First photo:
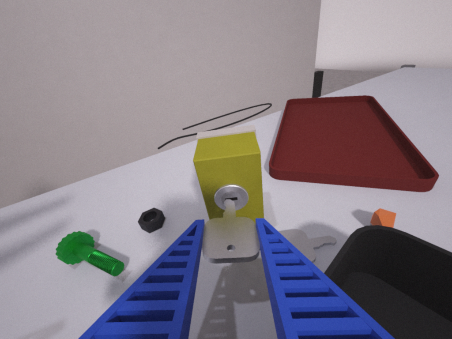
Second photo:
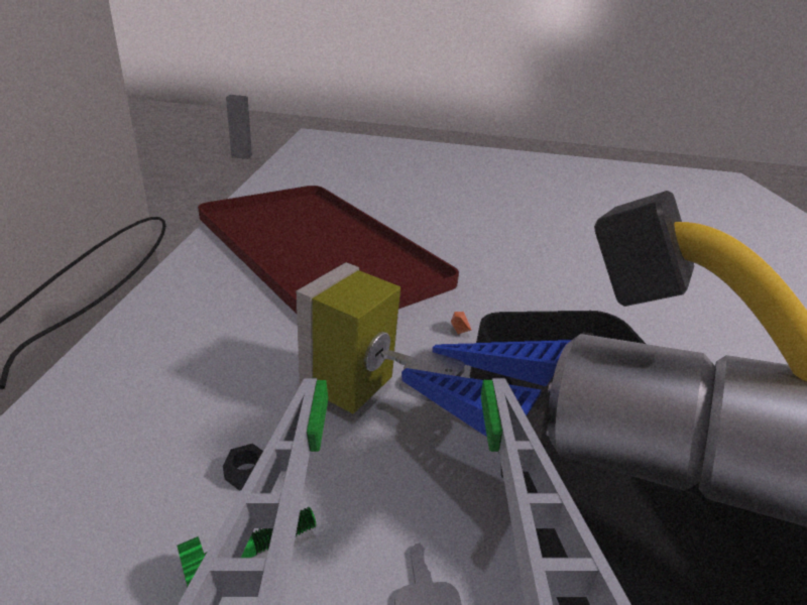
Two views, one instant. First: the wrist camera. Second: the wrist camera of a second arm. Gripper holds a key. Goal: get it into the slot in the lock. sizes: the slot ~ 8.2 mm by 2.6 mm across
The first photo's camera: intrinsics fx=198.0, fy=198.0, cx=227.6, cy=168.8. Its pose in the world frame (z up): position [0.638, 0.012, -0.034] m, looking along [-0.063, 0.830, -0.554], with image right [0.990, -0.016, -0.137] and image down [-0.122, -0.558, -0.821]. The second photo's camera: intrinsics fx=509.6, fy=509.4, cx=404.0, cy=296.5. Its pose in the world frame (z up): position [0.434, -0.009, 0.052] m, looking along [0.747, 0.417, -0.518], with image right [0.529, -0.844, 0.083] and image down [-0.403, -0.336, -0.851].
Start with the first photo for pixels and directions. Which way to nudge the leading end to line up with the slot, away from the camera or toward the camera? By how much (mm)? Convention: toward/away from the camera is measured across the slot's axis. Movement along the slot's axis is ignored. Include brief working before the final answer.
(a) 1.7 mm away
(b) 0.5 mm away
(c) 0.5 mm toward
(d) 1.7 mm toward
The first photo: leading end at (228, 200), slot at (231, 199)
The second photo: leading end at (382, 353), slot at (379, 352)
Let g be the gap along the axis, d the offset away from the first photo's camera, and s the offset to the right in the first photo
s ≈ -2.2 mm
In the first photo it looks 0.9 mm out along the axis: 0.68 g + 0.74 d + 0.01 s = 0.9
In the second photo it looks -0.1 mm across the axis (down is positive): 0.81 d - 0.59 s = -0.1
Solving: g = 3.2 mm, d = -1.7 mm
Answer: a
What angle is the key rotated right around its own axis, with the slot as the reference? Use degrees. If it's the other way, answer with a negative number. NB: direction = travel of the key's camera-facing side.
7
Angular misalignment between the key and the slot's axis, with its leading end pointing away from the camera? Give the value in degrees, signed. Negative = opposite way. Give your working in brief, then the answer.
Leading end at (228, 200)
30 mm back along its center line: (230, 233)
If it were straight, that would be at (229, 239)
The difference has a component of 5.1 px toward the camera
At about 1.21 px/mm, that's 5.1 / 1.21 = 4.2 mm
Its back end leans asin(4.2 / 30) = 8° that way, so its leading end points away from the camera
Answer: 8
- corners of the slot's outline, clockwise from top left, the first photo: (225, 198), (237, 197), (237, 199), (225, 201)
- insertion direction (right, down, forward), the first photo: [-0.02, -0.56, 0.83]
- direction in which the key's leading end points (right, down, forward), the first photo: [-0.04, -0.44, 0.90]
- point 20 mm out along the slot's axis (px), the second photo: (409, 366)
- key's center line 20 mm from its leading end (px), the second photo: (413, 362)
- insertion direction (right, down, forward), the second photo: [-0.84, -0.34, 0.42]
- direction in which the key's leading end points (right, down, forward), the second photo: [-0.87, -0.20, 0.45]
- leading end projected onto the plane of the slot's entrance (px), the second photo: (377, 351)
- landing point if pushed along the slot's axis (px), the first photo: (228, 197)
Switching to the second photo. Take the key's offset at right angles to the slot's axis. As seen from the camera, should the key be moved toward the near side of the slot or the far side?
far
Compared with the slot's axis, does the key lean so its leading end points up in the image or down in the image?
down
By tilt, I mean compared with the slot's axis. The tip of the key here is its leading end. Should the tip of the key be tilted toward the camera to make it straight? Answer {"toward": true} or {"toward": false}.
{"toward": true}
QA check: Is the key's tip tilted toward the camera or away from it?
The tip is tilted 4° away from the camera.
